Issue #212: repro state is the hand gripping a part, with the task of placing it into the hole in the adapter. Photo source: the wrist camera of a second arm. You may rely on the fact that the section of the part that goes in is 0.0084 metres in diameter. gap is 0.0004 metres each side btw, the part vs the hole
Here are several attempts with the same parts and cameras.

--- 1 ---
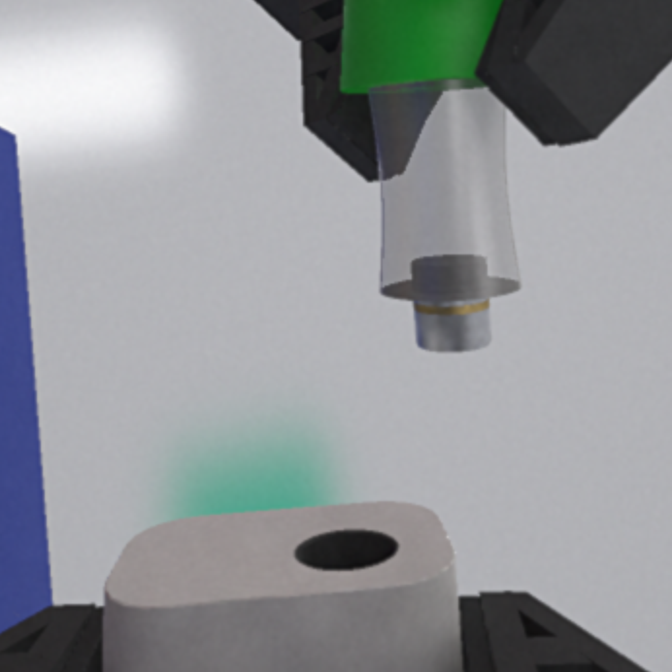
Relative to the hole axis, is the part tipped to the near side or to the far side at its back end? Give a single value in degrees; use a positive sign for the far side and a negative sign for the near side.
-5
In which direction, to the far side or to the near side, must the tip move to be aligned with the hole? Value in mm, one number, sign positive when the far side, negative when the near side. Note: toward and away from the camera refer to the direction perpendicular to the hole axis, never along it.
-9.6
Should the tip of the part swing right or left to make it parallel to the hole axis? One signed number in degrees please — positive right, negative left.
0
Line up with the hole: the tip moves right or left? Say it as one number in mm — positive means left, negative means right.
12.0
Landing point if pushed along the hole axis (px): (465, 507)

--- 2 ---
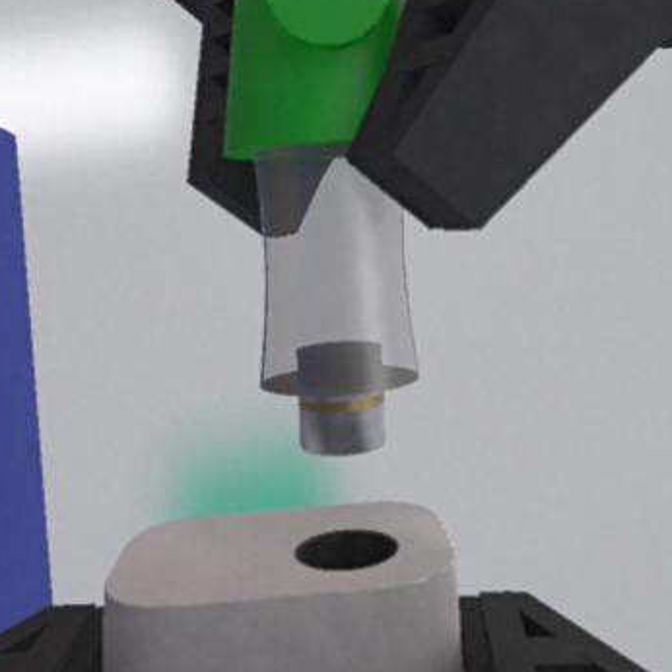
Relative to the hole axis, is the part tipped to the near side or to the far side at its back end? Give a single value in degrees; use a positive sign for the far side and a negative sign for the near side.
0
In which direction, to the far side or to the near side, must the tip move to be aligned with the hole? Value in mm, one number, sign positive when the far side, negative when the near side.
-0.1
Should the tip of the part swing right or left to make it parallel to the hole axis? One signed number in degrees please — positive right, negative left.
0
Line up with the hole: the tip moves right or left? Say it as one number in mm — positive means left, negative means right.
0.1
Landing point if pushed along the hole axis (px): (347, 548)

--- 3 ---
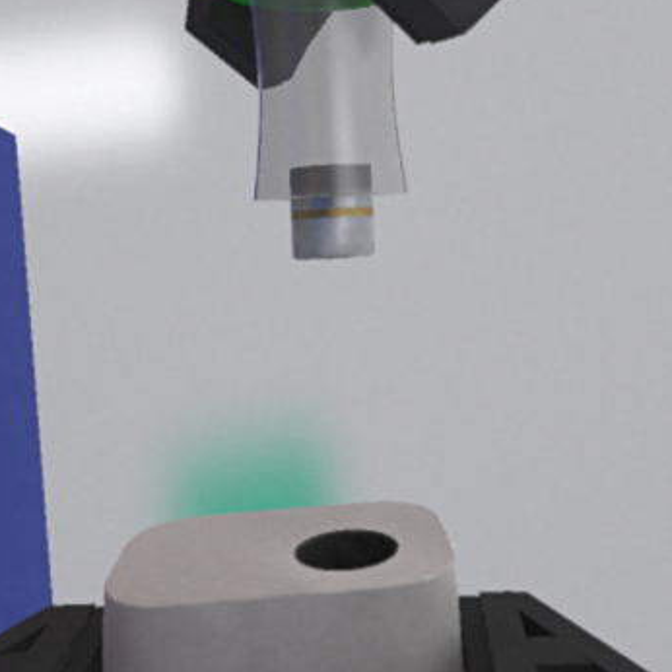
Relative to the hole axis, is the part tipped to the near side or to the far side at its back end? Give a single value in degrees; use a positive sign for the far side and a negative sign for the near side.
0
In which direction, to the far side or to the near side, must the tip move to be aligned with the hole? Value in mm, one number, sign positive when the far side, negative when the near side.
0.0
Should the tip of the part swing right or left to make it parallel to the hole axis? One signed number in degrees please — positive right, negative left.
0
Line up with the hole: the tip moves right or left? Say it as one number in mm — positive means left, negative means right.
0.0
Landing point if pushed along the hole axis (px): (346, 549)

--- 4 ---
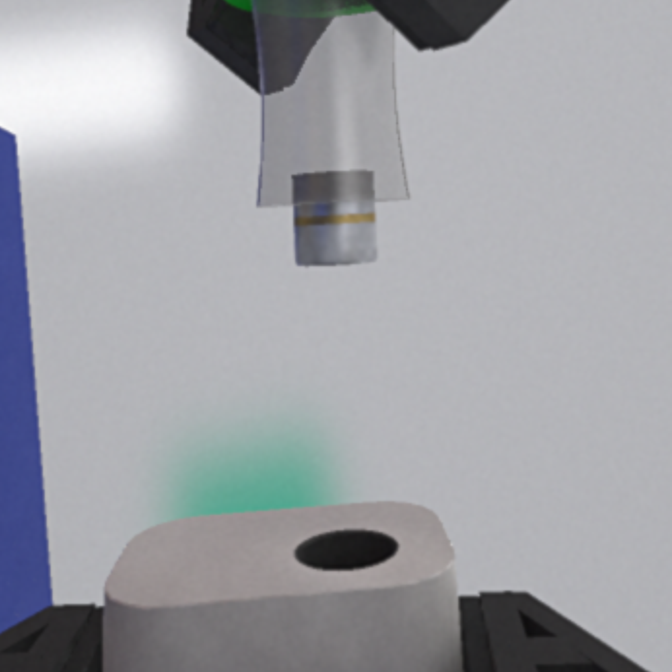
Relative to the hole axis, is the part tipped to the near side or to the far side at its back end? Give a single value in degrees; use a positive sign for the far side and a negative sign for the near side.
0
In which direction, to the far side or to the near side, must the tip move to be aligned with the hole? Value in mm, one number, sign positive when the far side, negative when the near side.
-0.2
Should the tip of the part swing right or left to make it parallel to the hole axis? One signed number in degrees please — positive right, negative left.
0
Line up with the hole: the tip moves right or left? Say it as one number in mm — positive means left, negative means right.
0.2
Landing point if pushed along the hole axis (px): (349, 548)

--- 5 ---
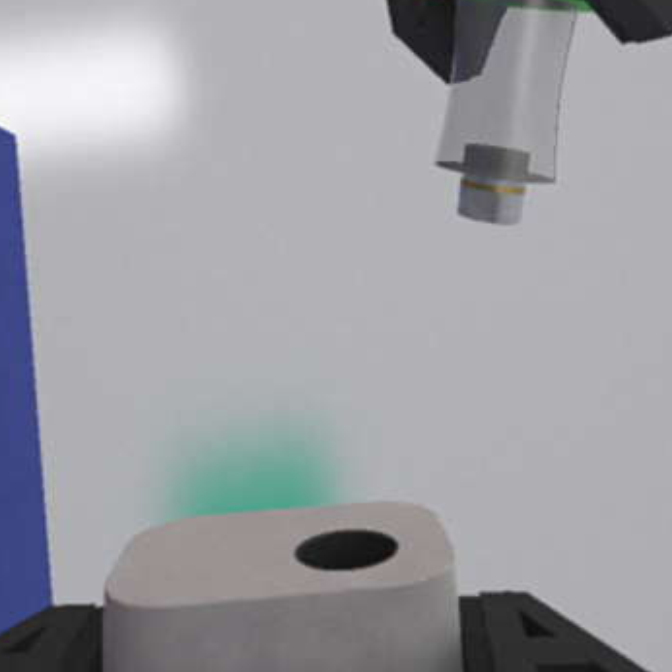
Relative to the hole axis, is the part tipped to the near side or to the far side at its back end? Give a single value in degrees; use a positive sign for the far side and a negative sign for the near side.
-10
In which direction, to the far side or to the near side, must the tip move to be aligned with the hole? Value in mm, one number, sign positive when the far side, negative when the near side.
-23.7
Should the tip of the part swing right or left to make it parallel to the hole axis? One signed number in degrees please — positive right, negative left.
11
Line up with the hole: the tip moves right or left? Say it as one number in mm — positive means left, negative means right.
17.6
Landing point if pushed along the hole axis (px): (507, 466)

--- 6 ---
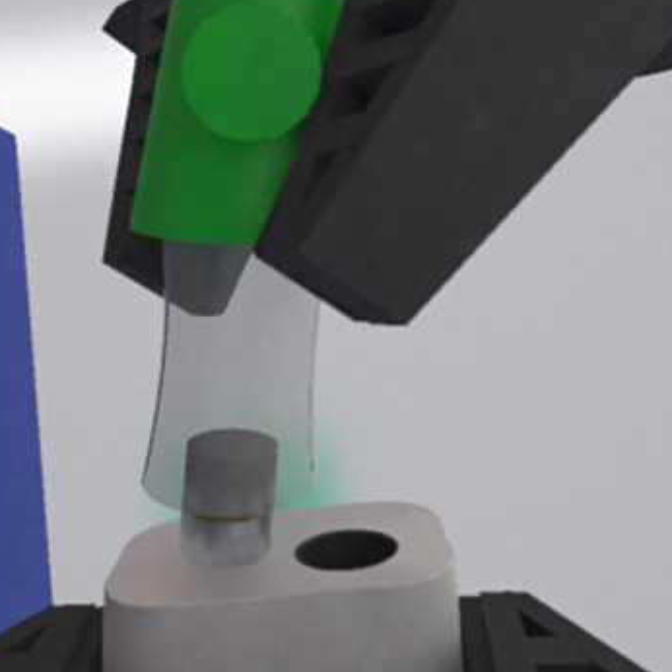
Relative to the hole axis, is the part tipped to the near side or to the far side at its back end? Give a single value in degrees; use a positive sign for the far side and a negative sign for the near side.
-6
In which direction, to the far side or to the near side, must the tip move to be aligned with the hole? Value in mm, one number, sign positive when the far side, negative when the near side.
1.6
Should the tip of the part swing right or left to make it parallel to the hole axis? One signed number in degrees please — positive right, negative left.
6
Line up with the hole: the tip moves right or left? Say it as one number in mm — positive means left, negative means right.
-11.1
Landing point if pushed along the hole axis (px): (225, 568)

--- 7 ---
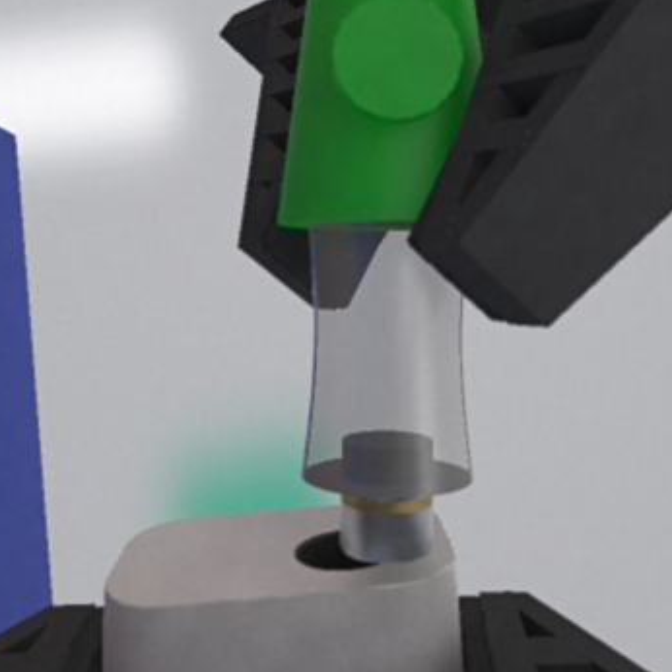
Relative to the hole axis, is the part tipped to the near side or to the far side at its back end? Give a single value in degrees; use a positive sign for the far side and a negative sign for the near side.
3
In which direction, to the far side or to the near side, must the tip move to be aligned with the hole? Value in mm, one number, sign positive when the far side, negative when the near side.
4.1
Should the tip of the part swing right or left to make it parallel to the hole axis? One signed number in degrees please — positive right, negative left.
4
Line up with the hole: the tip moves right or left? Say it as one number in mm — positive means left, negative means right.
3.7
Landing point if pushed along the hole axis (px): (387, 564)

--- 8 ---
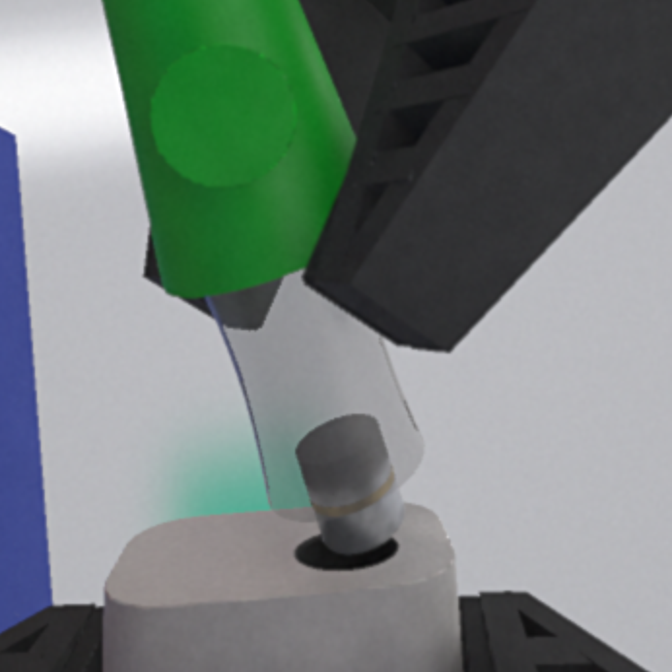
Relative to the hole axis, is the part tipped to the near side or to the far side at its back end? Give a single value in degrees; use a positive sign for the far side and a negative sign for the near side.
-13
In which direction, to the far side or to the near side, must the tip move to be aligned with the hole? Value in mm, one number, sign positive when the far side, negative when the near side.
-1.5
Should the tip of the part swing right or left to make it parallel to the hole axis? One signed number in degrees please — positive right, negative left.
-15
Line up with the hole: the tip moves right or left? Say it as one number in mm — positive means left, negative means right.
1.8
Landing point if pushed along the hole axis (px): (365, 541)
